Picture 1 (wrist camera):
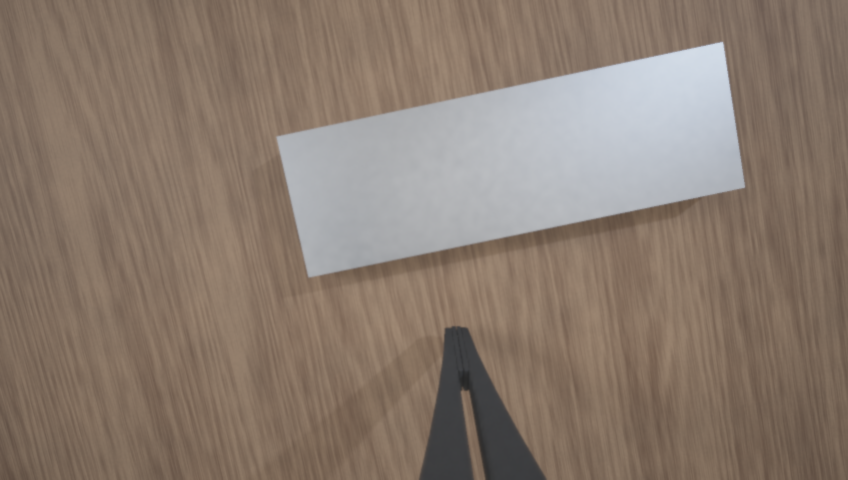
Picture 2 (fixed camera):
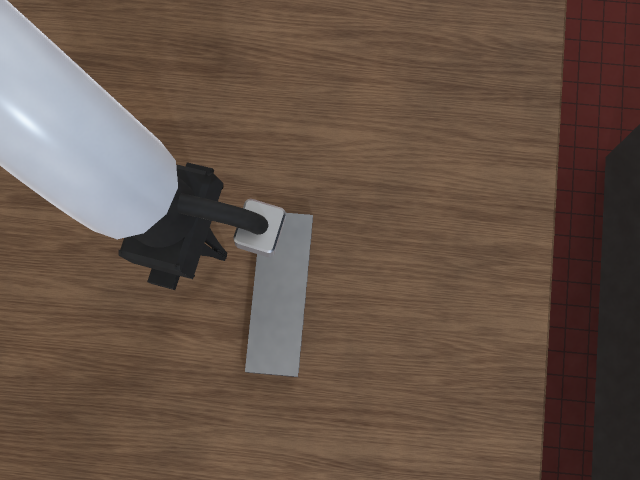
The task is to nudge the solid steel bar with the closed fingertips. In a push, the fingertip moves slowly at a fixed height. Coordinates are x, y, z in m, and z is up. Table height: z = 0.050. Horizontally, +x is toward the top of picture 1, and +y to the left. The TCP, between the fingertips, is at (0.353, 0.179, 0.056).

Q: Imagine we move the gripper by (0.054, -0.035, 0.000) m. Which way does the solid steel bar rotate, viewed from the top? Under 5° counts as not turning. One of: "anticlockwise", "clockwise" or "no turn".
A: anticlockwise

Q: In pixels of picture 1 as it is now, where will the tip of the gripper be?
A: (567, 169)

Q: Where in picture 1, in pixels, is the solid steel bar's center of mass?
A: (506, 165)

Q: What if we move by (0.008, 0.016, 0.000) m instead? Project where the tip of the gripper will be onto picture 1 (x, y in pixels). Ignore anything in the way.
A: (407, 309)

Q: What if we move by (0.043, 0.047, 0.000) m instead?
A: (308, 201)

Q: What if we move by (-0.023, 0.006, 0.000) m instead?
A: (437, 403)
